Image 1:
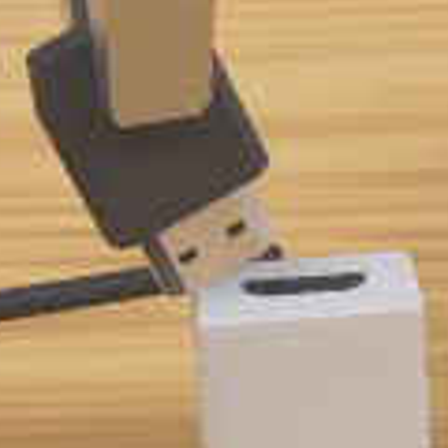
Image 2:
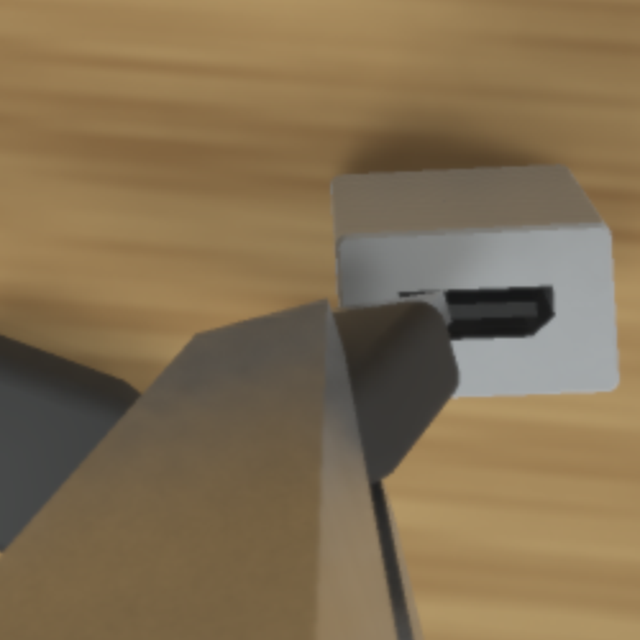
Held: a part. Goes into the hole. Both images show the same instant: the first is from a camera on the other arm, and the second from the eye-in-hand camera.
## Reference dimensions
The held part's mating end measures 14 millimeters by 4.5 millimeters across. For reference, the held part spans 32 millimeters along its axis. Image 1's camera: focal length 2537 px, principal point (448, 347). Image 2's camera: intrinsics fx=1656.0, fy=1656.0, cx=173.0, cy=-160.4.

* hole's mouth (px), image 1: (305, 285)
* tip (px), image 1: (222, 268)
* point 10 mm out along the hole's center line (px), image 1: (300, 203)
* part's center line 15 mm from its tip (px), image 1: (164, 156)
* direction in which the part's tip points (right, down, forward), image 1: [0.39, 0.81, 0.45]
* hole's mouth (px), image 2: (477, 313)
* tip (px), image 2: (379, 325)
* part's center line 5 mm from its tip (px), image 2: (361, 343)
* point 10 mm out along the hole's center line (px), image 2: (489, 352)
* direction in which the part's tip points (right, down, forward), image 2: [0.44, -0.07, 0.90]
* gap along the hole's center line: 2.8 mm
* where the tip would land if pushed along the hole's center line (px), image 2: (378, 315)
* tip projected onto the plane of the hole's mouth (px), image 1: (224, 290)
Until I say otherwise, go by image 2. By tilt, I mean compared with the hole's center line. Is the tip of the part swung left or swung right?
It's swung right.
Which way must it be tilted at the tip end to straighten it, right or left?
left
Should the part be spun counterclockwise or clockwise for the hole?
Clockwise
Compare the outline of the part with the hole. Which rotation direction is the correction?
Clockwise
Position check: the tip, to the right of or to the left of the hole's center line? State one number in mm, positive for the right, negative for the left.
-9.0
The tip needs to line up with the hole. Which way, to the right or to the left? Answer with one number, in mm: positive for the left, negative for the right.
-9.0
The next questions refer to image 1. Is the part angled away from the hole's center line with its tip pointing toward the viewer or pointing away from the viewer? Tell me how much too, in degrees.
away, 1 deg
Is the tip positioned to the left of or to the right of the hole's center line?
left
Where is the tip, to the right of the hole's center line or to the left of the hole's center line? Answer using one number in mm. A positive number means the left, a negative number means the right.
9.1
